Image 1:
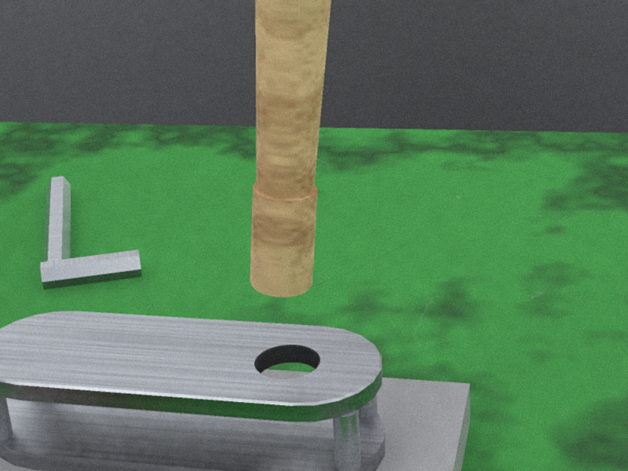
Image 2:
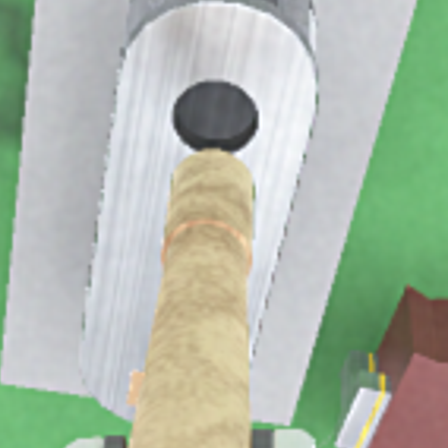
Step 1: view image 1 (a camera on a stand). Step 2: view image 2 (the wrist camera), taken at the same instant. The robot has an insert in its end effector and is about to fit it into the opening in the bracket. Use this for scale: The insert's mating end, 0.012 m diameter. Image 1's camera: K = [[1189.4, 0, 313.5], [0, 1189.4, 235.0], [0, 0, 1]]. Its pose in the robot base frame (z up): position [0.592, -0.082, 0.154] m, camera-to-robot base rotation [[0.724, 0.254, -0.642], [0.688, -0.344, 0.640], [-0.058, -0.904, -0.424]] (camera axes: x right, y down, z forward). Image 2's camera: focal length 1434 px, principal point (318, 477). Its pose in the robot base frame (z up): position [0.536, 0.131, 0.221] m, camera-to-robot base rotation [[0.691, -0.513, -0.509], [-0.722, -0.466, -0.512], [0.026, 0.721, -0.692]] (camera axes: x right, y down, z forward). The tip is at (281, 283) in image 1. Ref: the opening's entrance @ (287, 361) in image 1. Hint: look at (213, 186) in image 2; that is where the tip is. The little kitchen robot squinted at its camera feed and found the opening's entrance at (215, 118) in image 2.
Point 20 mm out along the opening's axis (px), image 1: (280, 272)
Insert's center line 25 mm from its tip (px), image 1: (286, 162)
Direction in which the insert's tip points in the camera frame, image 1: [-0.05, 0.91, 0.41]
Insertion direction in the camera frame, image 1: [0.06, 0.90, 0.42]
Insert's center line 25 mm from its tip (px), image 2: (204, 280)
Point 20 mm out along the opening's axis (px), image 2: (212, 196)
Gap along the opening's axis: 17.5 mm
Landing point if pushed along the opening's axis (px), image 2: (215, 118)
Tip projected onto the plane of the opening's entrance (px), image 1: (287, 361)
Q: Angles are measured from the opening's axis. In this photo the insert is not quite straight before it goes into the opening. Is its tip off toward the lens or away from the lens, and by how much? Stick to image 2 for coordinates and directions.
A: Away from the lens, 6.1°
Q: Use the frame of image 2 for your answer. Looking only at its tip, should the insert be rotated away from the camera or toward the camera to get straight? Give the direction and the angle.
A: Toward the camera, 6.1°
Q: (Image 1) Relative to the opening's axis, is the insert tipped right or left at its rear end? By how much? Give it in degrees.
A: 6.2° right
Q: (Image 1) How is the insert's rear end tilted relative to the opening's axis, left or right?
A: Right
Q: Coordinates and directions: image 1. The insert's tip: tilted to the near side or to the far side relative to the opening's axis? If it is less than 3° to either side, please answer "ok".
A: ok
